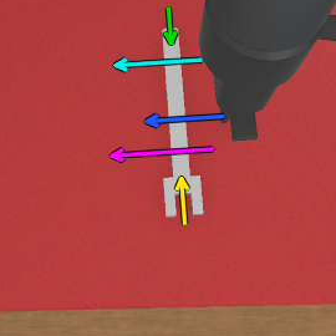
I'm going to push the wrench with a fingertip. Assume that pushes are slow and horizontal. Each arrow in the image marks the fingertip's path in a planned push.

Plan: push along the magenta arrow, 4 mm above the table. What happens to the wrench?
It slides, and turns clockwise by about 40° (seen from above).
